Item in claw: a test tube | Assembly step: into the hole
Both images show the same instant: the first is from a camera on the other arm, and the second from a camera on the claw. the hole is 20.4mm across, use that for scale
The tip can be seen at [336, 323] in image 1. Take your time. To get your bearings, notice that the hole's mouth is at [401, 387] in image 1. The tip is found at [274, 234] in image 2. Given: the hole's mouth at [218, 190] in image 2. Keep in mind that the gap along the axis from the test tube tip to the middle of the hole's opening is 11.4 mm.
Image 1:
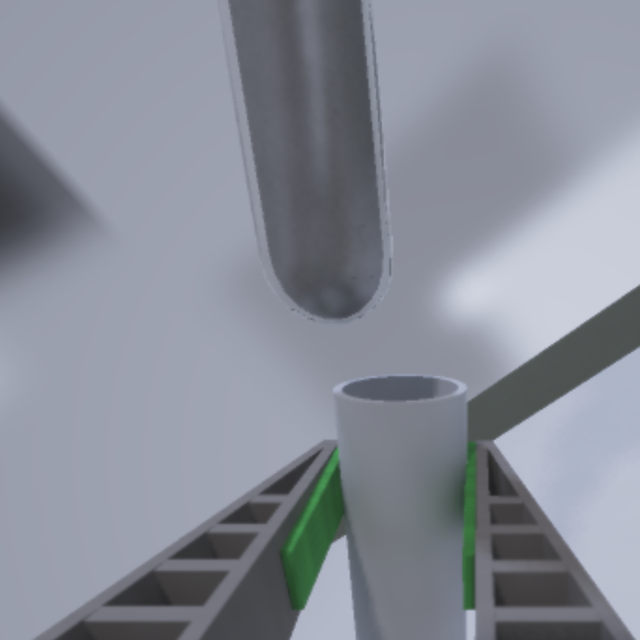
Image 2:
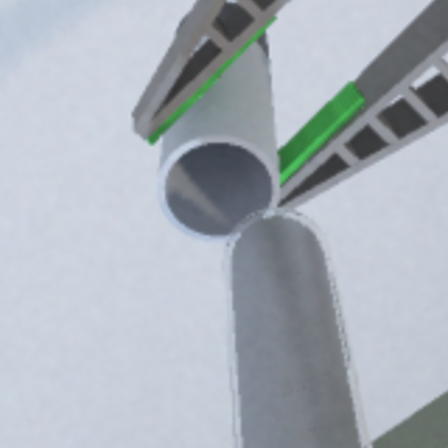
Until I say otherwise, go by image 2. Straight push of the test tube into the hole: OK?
Not yet. Shift the test tube 10 mm to the left and 3 mm toward the viewer. Then push it straight in.
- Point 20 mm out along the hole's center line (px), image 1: [395, 266]
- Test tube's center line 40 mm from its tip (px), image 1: [298, 11]
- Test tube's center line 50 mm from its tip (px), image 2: [297, 419]
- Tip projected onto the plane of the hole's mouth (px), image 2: [271, 202]
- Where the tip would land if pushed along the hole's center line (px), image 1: [342, 393]
